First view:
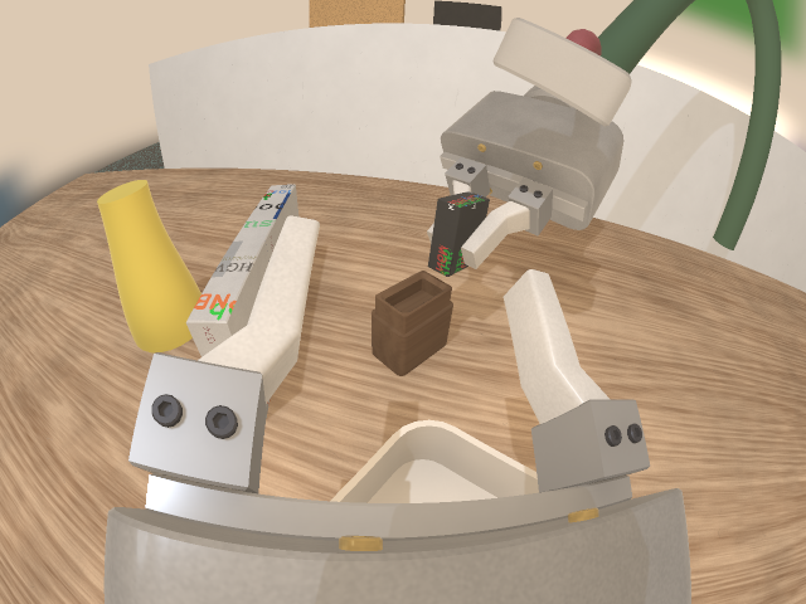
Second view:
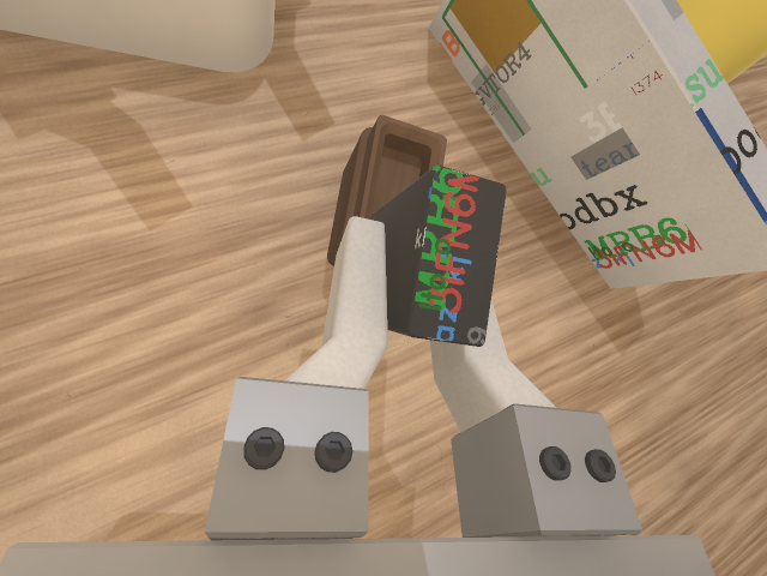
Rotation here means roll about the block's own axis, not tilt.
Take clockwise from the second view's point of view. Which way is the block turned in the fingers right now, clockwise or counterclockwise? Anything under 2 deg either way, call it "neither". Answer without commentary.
neither

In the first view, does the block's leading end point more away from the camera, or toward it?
away

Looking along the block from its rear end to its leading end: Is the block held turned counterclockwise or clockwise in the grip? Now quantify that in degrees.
0 deg

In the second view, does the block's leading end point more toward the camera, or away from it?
away
